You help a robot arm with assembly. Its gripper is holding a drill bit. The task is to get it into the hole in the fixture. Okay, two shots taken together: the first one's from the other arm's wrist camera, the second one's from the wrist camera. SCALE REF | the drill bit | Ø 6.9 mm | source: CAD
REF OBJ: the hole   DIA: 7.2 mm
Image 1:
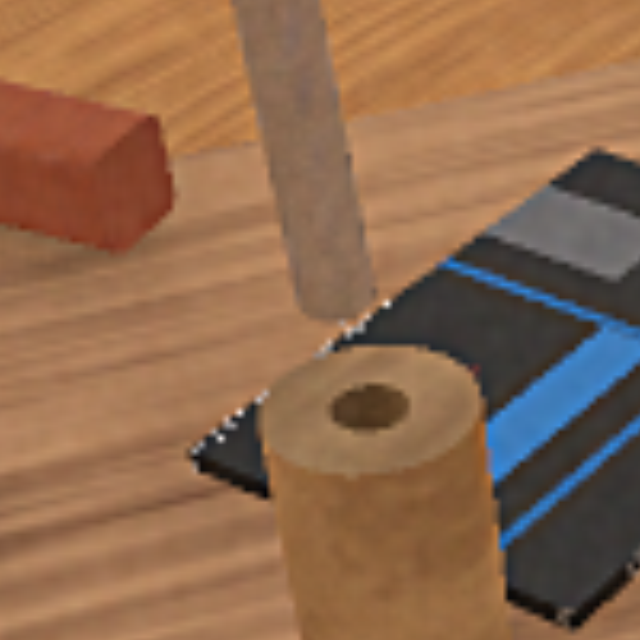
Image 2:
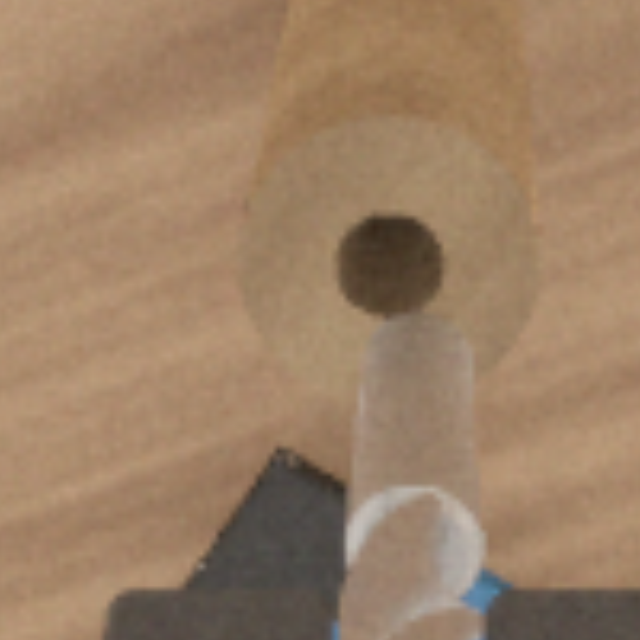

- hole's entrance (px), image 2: (389, 266)
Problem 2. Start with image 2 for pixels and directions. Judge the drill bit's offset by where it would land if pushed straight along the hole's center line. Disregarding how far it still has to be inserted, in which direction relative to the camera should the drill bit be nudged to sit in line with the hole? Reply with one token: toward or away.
toward
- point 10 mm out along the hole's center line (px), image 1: (355, 312)
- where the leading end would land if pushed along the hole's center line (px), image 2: (419, 309)
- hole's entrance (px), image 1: (370, 407)
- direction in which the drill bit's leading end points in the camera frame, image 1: [0.01, 0.63, 0.78]
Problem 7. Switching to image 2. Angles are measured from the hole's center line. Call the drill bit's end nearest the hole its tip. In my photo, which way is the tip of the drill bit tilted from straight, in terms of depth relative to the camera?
Away from the camera
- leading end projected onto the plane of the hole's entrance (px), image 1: (352, 388)
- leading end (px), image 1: (337, 301)
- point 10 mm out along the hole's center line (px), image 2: (386, 322)
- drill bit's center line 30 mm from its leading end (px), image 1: (277, 6)
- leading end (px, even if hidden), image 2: (417, 362)
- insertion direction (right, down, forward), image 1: [0.01, 0.72, 0.69]
